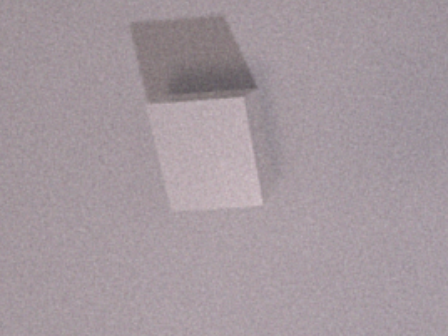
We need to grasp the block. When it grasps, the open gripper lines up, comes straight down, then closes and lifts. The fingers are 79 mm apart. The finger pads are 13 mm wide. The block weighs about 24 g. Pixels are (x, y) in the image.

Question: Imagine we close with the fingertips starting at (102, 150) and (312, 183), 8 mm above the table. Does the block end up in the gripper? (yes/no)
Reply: yes
